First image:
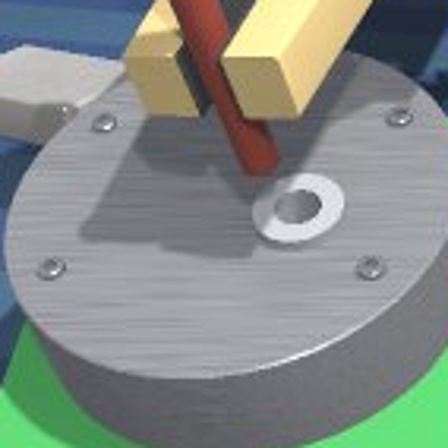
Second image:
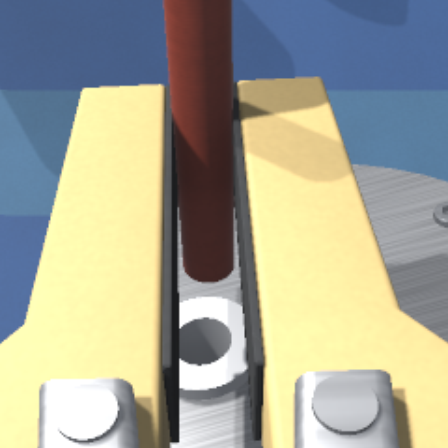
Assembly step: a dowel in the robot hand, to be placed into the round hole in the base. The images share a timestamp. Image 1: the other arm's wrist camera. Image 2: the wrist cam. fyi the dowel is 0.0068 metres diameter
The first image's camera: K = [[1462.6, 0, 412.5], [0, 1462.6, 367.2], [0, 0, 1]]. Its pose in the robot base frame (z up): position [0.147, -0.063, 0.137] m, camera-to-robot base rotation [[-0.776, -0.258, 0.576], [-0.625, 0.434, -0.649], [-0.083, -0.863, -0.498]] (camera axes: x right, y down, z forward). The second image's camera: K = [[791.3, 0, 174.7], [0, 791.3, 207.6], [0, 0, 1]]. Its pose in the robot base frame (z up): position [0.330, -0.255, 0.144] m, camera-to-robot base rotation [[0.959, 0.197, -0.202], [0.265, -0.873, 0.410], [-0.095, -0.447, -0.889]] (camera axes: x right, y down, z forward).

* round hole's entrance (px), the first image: [297, 207]
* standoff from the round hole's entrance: 11.8 mm
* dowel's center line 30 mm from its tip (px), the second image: [200, 76]

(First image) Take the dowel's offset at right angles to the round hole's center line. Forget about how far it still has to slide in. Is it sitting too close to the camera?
Yes

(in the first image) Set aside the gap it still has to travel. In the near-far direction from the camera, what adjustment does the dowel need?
Move it farther from the camera.
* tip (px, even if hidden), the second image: [208, 266]
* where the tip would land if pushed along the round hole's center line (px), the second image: [221, 323]
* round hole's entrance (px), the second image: [202, 340]

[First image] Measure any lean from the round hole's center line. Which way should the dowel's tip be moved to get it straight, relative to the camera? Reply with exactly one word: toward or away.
away
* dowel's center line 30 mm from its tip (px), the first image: [199, 16]
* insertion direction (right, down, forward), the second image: [0.18, 0.73, 0.66]
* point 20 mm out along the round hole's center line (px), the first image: [273, 119]

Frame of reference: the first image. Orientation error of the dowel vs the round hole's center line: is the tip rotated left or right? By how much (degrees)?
right, 5.1°

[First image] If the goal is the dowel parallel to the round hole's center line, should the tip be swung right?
no
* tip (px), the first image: [262, 165]
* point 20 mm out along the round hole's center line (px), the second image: [177, 240]
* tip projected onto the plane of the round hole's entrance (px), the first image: [277, 215]

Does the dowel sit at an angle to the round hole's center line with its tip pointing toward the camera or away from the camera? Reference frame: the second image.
away

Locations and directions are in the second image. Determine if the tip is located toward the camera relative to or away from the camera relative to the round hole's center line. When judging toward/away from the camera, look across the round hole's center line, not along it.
away

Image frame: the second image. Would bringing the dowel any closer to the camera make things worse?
No
